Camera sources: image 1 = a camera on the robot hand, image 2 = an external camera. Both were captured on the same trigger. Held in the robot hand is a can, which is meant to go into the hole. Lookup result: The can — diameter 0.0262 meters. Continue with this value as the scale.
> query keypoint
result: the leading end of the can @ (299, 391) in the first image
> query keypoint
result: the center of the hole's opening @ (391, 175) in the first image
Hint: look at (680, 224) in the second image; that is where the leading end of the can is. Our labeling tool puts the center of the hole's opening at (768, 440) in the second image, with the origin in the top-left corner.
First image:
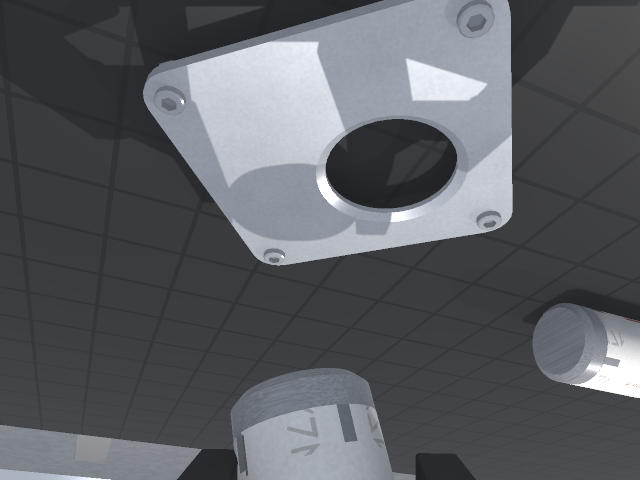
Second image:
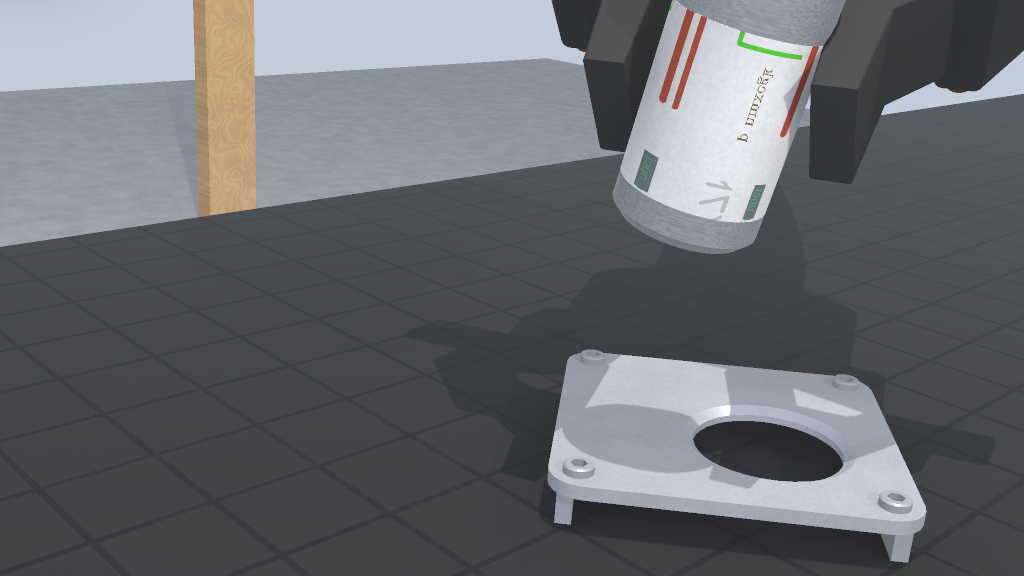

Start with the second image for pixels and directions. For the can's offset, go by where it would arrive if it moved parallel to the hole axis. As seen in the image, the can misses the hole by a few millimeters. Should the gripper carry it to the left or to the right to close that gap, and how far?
To the right, 21 mm

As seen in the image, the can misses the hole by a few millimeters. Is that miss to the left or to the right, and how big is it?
To the left, 21 mm

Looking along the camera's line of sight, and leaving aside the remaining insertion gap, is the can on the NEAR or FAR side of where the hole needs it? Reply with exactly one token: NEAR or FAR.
NEAR

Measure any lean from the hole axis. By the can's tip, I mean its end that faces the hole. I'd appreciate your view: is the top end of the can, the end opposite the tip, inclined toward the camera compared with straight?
Yes

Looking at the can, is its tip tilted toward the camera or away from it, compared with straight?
away

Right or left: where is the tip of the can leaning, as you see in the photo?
left
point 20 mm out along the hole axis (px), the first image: (397, 249)
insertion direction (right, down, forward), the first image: [0.02, -0.80, 0.60]
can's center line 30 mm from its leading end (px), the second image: (736, 62)
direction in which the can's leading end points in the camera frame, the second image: [-0.24, 0.87, 0.44]
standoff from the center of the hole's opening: 43 mm
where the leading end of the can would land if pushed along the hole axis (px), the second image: (655, 445)
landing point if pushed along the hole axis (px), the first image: (307, 214)

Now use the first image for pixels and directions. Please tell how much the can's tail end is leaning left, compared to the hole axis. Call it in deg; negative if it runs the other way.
-12.6

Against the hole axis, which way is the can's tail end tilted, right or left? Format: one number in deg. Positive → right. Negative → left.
12.6
